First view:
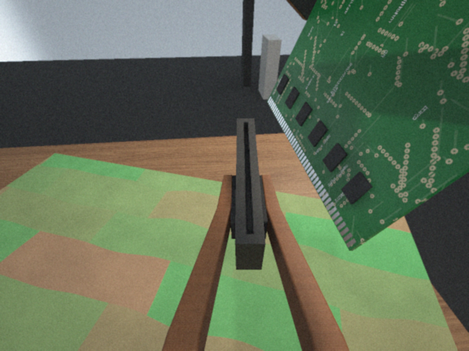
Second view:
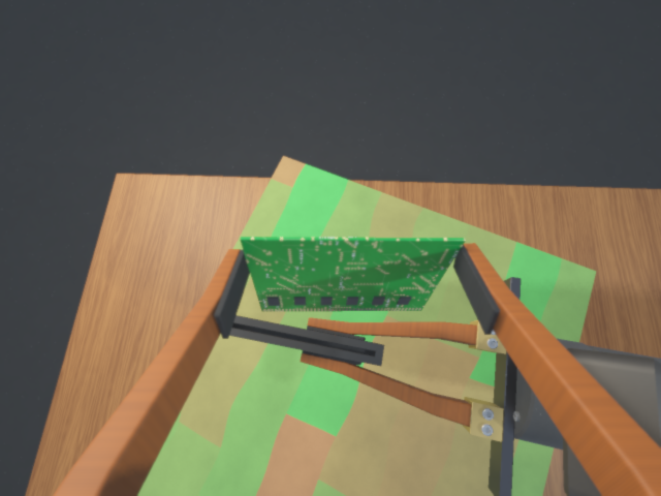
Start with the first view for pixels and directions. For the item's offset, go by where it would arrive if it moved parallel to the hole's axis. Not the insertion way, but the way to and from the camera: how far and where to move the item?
17.4 mm farther from the camera
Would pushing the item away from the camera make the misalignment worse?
No
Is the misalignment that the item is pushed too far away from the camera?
No
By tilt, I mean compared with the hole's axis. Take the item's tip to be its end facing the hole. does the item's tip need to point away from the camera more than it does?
yes
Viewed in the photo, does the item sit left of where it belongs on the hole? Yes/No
No
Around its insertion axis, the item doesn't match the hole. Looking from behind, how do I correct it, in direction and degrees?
Clockwise by 12°
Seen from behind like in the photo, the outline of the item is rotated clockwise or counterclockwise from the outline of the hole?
counterclockwise
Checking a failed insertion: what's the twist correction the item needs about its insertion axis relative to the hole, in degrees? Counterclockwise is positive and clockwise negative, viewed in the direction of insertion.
-12°
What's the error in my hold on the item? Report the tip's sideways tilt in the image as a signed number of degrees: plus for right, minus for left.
-21°
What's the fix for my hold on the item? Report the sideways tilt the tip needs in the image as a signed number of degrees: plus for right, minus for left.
21°
